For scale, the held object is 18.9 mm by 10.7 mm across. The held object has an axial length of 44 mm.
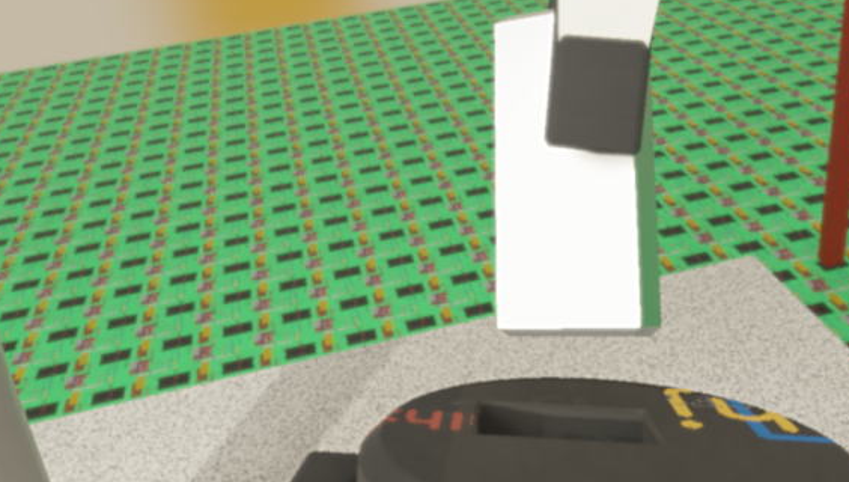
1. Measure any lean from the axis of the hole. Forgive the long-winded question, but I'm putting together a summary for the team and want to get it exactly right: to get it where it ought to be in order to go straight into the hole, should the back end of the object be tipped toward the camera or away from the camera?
Toward

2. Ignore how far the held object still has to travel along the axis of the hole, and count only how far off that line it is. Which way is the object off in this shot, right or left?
It's off to the right.

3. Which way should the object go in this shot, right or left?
It should go left.

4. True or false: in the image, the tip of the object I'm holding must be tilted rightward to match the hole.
False

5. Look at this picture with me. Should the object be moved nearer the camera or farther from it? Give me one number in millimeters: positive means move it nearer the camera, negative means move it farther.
+7 mm

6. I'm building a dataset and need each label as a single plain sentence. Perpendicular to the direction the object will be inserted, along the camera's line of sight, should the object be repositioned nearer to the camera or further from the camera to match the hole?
It should be repositioned nearer to the camera.
